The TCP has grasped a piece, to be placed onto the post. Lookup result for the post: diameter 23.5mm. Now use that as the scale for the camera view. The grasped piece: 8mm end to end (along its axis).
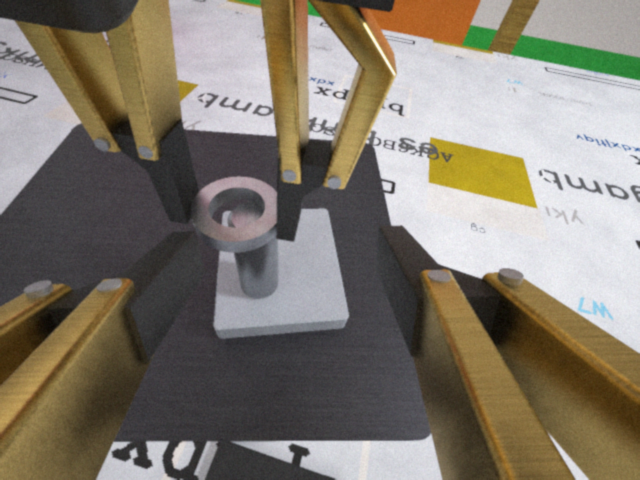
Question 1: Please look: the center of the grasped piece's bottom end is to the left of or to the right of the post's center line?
Left

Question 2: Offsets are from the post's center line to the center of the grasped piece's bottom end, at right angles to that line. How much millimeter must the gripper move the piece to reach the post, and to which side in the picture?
6.2 mm to the right

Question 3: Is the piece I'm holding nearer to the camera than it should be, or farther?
It's nearer than it should be.
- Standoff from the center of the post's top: 1.2 mm
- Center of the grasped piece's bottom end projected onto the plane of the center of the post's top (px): [239, 220]
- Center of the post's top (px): [252, 216]
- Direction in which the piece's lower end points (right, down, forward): [-0.09, 0.61, 0.79]
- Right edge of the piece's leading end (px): [281, 213]

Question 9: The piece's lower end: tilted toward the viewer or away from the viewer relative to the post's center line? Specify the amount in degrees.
0°
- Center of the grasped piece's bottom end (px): [239, 218]
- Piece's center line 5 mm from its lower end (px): [238, 210]
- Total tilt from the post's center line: 0°
